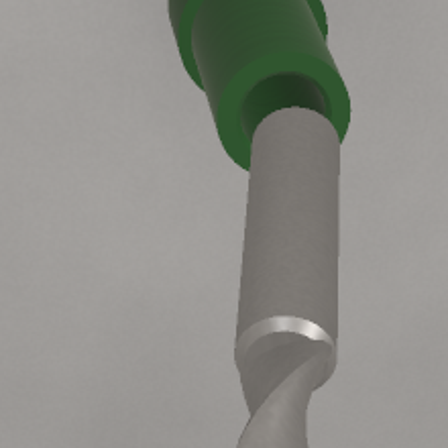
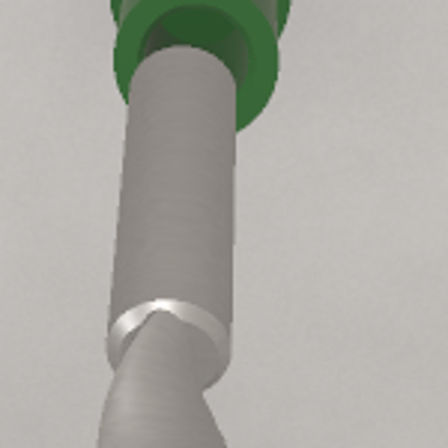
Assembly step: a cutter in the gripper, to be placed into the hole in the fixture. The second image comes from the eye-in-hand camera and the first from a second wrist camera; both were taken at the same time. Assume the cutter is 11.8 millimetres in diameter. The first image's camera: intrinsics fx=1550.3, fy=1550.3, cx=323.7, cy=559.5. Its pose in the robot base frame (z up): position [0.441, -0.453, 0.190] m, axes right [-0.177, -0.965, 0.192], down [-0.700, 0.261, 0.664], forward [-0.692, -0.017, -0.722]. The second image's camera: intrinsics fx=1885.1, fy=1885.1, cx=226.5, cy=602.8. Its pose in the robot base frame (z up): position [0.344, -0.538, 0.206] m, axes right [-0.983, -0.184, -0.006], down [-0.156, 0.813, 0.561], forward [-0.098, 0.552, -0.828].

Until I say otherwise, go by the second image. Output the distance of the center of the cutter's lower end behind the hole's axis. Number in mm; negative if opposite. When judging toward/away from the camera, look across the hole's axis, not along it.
-0.3
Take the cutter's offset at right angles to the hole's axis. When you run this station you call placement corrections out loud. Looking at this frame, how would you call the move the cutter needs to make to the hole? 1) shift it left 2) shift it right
2
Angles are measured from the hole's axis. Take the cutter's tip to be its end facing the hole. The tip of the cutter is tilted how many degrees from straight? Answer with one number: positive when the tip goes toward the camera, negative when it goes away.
+13°
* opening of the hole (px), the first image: [284, 117]
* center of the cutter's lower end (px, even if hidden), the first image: [296, 141]
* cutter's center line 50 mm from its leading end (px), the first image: [284, 383]
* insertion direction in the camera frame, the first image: [-0.19, -0.66, 0.72]
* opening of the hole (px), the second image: [196, 63]
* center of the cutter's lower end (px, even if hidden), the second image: [183, 88]
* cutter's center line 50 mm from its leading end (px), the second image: [167, 382]
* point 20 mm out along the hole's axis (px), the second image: [192, 124]
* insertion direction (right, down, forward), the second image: [0.01, -0.56, 0.83]
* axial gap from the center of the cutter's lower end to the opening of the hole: 9.9 mm
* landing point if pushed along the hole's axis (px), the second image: [185, 59]
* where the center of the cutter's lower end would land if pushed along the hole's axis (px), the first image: [283, 108]
